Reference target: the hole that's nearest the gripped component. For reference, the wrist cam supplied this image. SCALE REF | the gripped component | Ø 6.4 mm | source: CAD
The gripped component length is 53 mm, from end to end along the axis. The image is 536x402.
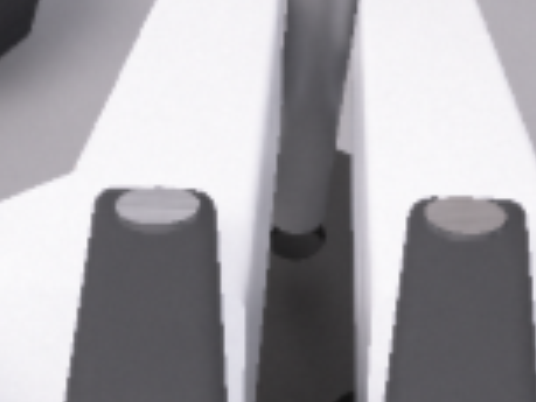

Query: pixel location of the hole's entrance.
(295, 235)
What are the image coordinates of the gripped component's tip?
(296, 209)
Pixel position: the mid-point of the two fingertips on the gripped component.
(318, 42)
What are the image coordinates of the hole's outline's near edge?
(294, 260)
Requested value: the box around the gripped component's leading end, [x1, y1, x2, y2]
[266, 186, 325, 233]
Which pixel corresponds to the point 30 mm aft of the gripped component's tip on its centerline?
(320, 20)
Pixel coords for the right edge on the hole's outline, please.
(325, 236)
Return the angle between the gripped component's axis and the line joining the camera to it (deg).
36.1°
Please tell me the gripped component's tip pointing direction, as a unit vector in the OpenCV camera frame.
[-0.14, 0.64, 0.75]
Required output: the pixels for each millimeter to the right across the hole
8.8
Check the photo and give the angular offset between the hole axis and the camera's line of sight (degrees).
36.7°
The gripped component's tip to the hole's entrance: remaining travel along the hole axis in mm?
7.6 mm
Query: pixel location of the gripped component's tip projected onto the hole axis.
(296, 194)
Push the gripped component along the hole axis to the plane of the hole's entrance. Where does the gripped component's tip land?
(295, 250)
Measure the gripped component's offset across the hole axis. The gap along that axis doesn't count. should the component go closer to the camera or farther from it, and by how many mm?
farther from the camera, 2.1 mm
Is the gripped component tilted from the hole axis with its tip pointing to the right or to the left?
Left
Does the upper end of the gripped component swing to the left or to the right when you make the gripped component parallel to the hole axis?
Left
